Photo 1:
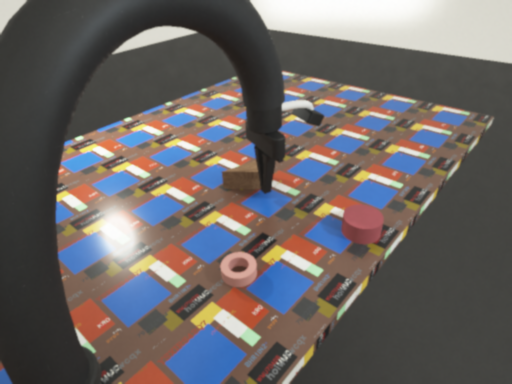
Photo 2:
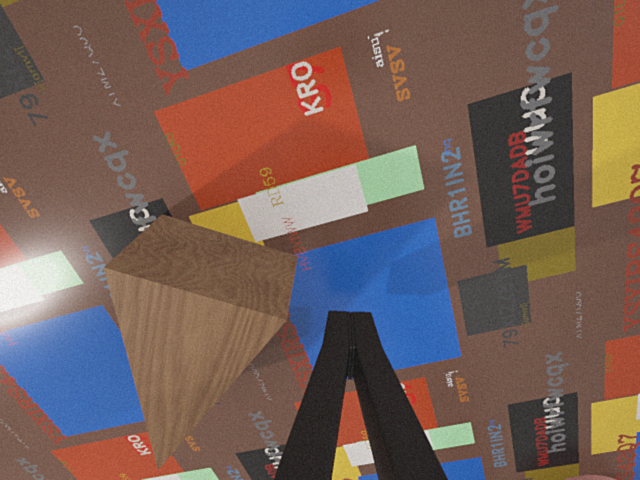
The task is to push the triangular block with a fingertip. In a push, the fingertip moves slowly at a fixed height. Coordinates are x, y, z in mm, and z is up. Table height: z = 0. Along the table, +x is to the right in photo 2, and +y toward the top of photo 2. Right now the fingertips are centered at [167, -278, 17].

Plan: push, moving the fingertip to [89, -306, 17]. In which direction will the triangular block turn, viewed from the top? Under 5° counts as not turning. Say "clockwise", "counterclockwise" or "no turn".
clockwise
